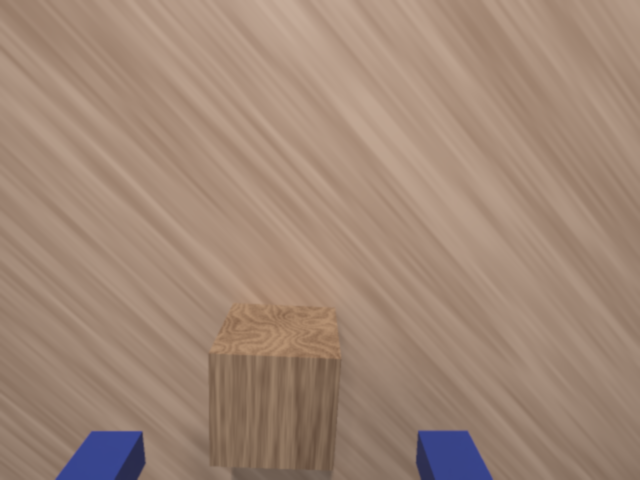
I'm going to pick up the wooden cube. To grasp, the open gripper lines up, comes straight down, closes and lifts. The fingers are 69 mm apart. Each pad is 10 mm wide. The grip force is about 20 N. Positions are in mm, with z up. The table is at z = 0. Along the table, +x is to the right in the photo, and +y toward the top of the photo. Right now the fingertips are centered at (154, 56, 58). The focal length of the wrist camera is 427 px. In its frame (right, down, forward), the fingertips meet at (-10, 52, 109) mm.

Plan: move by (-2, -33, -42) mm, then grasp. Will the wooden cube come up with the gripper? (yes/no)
no

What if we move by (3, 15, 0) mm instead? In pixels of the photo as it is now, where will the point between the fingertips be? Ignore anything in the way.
(293, 393)

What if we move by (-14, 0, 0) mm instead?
(226, 446)
